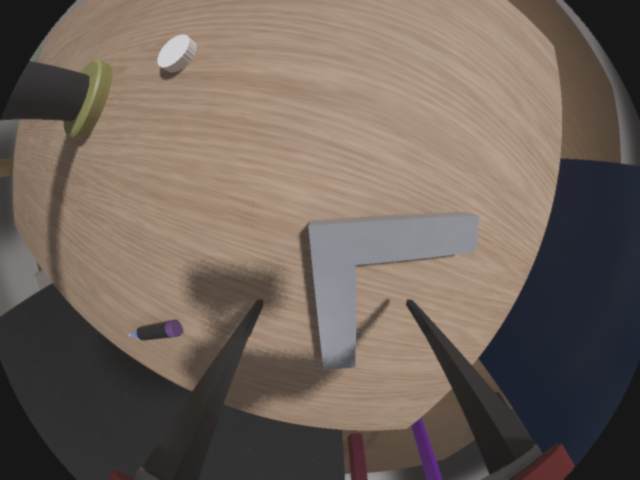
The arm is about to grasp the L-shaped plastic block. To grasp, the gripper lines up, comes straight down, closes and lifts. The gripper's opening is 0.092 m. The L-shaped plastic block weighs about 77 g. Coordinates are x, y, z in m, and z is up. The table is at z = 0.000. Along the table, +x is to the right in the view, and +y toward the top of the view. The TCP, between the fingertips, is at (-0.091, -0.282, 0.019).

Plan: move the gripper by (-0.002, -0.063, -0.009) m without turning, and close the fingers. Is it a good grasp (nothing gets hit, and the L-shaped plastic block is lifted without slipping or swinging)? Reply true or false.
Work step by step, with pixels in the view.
Open fingertips: (274, 358) and (385, 358)
Their height above the table: 0.010 m
Way in: clear.
The fingers overlap it by 0.007 m from their tips.
Width at the pads: 0.024 m
Once gripped, the pads press on it head-on.
Weight: about 77 g
Center of mass: (371, 277), 0.079 m horizontally from the middle of where it's gripped
The pads can hold that.
Answer: true
